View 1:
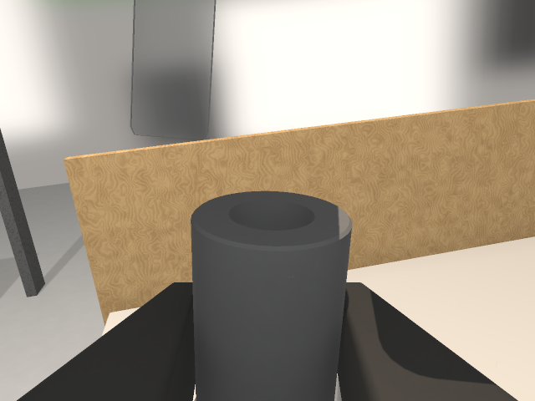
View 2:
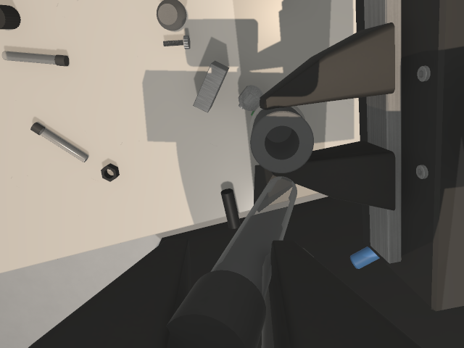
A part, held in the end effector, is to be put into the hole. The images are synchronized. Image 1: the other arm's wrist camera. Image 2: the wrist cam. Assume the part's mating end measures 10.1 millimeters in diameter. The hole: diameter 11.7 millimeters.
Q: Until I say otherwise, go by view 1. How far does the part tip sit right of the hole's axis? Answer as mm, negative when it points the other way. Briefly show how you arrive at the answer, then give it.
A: Leading end at (169, 137), hole at (271, 213)
Gap along the axis ≈ 9.6 mm
Pushed straight in, it lands at (172, 206)
Its miss has a component of 98.7 px left
Scale that way ≈ 7.34 px/mm
Offset = 98.7 / 7.34 = 13.4 mm
So: -13.4
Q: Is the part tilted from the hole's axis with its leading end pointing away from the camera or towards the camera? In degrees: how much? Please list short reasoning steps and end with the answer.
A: If it were straight, the part would be seen about 80° from end-on
It's seen about 90° from end-on
Its tail end leans 90 - 80 = 10° away from the camera, so its leading end points towards the camera
So: 10 degrees towards
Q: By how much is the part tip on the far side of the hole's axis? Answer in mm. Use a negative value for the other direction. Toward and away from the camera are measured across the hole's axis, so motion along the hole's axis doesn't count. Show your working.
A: Leading end at (169, 137), hole at (271, 213)
Gap along the axis ≈ 9.6 mm
Pushed straight in, it lands at (172, 206)
Its miss has a component of 8.1 px away from the camera
Scale that way ≈ 2.48 px/mm
Offset = 8.1 / 2.48 = 3.3 mm
So: +3.3
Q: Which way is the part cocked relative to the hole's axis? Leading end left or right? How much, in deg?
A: 4 degrees left
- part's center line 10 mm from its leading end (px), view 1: (173, 59)
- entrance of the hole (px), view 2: (281, 143)
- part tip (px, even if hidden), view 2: (281, 190)
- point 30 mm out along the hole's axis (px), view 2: (287, 164)
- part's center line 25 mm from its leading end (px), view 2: (268, 218)
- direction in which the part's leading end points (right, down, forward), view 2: [0.26, -0.23, 0.94]
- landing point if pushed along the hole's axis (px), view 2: (280, 182)
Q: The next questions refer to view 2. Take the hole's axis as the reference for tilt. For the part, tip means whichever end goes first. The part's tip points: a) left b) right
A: b
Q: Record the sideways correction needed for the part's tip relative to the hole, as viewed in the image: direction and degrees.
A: Left, 10°
